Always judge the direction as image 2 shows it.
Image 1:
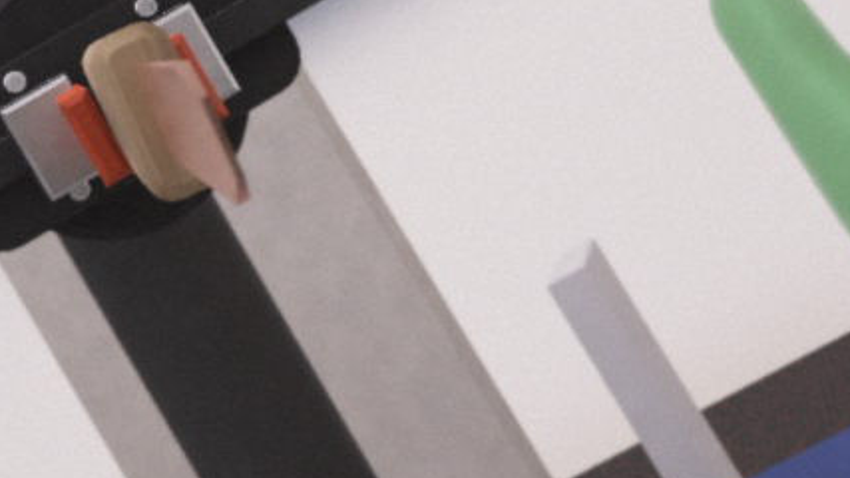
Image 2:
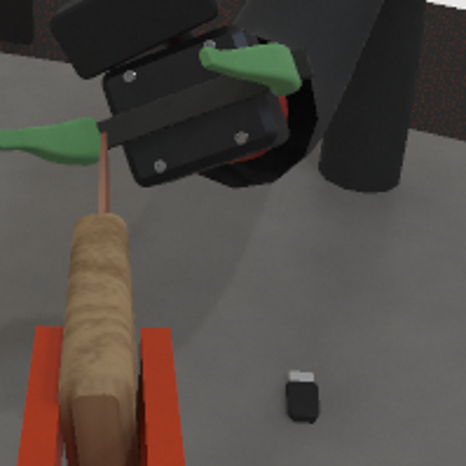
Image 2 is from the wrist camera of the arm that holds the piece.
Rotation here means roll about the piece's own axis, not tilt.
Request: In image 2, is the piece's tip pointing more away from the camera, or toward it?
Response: away
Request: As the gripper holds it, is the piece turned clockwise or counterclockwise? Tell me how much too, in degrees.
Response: 6° counterclockwise
